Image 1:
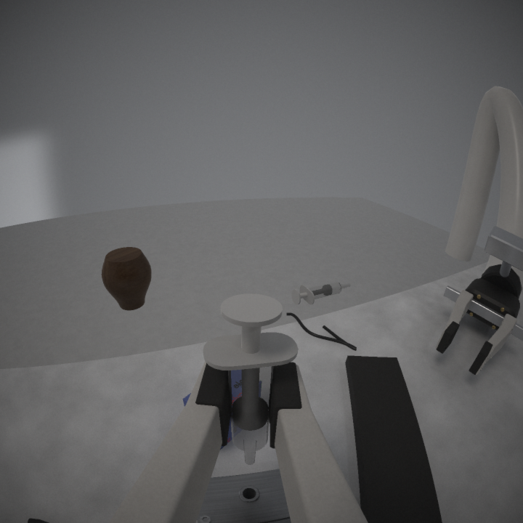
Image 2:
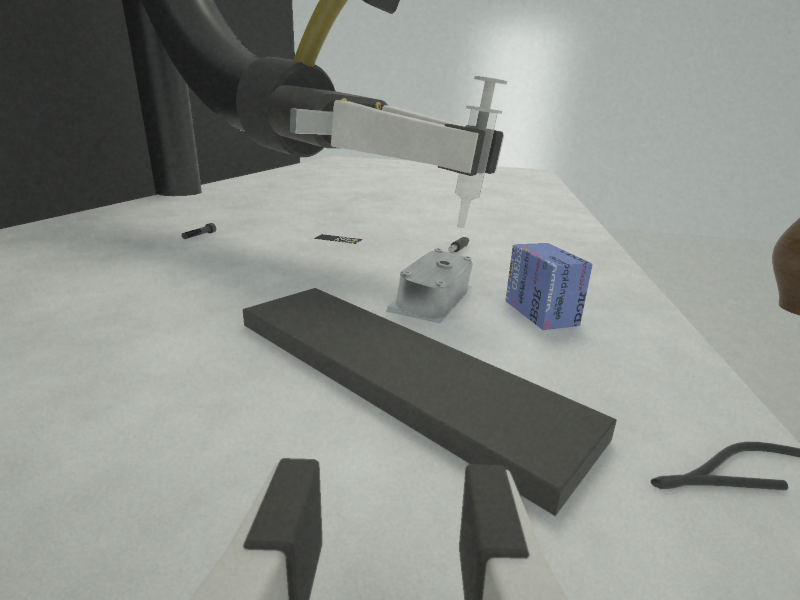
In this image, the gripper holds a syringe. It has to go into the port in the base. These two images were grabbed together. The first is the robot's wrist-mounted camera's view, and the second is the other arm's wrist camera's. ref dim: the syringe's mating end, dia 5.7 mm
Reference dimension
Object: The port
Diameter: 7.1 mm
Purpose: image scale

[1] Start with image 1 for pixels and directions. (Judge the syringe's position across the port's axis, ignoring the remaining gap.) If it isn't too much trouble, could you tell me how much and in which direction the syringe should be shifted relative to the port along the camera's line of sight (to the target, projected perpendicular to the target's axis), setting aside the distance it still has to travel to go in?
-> 6 mm toward the camera
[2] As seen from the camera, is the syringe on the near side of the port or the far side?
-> far
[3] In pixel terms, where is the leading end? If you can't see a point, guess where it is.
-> (249, 461)
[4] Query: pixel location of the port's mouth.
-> (249, 493)
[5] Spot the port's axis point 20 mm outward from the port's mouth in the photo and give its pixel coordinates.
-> (249, 477)
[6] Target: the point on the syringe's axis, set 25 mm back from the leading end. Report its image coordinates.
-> (249, 431)
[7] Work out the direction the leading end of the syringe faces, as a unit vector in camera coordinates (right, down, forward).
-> [-0.03, 0.95, 0.32]
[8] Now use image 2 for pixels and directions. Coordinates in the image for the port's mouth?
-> (444, 262)
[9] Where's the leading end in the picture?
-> (460, 227)
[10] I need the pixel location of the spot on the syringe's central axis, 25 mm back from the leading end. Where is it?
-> (468, 186)
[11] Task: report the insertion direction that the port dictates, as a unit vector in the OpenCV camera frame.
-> [-0.15, 0.90, 0.41]
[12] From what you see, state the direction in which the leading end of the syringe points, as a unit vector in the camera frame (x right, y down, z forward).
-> [-0.15, 0.90, 0.41]
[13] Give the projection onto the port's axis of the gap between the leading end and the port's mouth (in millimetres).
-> 26
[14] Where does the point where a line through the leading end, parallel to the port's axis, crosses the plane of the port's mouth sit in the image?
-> (452, 265)
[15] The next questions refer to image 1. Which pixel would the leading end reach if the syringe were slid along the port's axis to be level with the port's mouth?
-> (249, 483)
